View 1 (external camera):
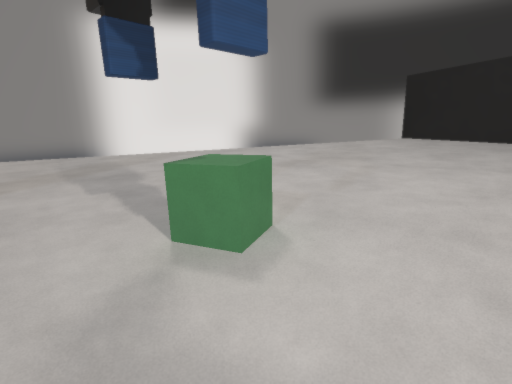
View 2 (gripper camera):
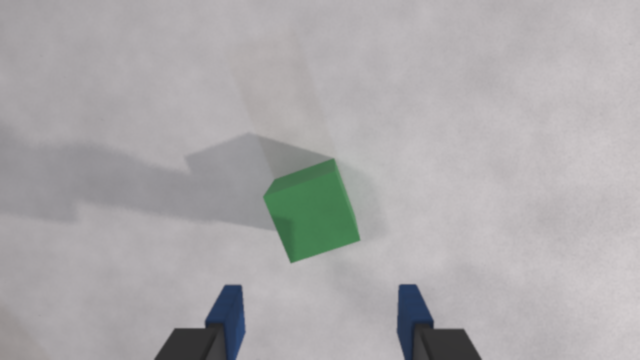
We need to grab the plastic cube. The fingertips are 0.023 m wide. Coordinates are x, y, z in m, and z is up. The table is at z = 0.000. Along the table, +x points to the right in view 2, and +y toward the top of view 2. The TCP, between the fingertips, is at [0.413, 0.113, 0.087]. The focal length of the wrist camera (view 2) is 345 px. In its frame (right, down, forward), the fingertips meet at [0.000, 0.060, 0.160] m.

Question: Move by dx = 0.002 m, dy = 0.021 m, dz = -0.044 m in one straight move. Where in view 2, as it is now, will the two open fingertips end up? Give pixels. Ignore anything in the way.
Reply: [264, 232] and [387, 231]

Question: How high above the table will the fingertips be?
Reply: 0.044 m

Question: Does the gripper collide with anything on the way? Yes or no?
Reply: No

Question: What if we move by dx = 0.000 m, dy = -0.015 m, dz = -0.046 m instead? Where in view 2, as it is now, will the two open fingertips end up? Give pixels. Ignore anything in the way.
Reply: [263, 286] and [381, 286]

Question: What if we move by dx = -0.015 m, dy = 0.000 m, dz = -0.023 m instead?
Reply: [226, 283] and [360, 282]
